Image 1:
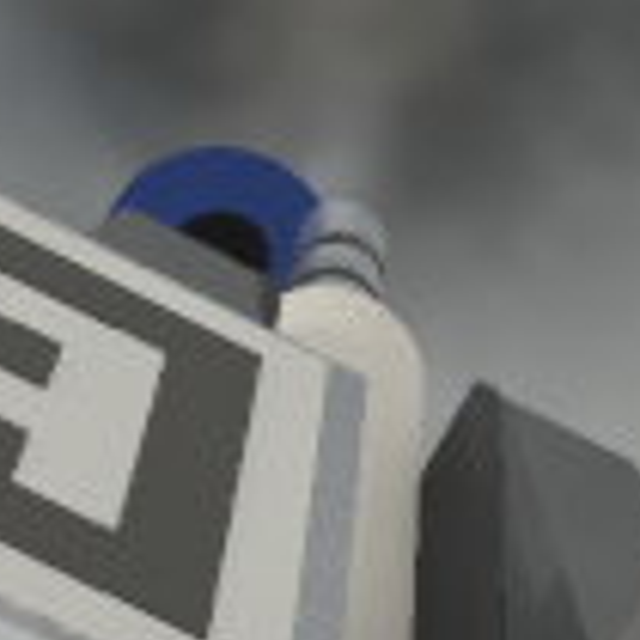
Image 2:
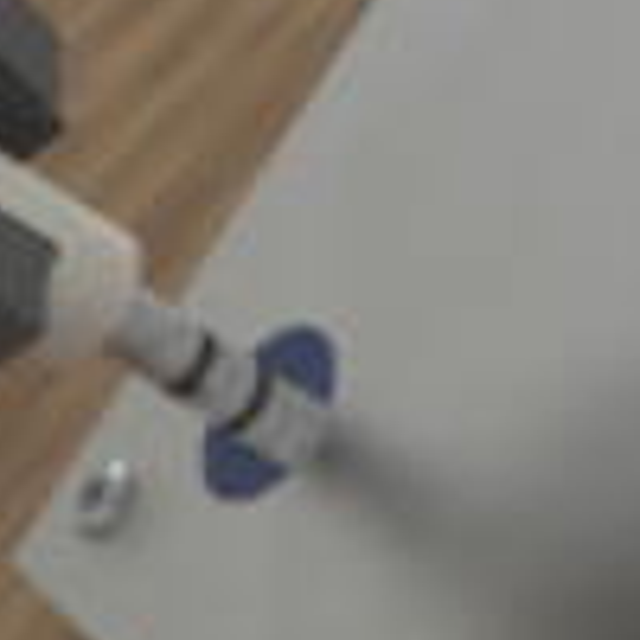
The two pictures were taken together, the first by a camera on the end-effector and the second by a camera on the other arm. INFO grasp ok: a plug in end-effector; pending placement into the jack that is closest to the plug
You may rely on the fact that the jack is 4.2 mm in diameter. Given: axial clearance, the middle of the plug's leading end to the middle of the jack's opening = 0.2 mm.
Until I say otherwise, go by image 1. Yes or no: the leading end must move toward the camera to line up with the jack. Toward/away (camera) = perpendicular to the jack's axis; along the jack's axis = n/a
no

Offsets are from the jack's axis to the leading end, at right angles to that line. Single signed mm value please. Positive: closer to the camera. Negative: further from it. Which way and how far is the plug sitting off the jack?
1.6

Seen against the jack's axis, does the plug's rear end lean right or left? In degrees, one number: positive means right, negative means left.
-2

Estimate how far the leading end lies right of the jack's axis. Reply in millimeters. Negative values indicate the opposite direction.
+4.8

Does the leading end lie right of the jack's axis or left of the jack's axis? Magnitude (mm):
right, 4.8 mm

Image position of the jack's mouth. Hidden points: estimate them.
(218, 260)

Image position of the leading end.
(342, 238)

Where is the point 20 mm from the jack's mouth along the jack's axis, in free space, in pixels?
(179, 488)

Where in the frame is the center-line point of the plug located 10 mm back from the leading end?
(329, 335)

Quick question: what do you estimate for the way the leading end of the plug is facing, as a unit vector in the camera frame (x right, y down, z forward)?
[0.03, -0.25, 0.97]

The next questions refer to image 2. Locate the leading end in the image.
(313, 442)

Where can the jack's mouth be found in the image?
(268, 413)

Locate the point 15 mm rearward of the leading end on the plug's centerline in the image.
(71, 290)

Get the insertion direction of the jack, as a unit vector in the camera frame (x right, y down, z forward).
[0.71, 0.43, 0.56]

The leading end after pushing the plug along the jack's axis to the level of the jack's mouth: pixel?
(316, 443)

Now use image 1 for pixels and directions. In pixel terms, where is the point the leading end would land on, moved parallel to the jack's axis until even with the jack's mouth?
(342, 236)

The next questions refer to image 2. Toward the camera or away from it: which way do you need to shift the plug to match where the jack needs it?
Away
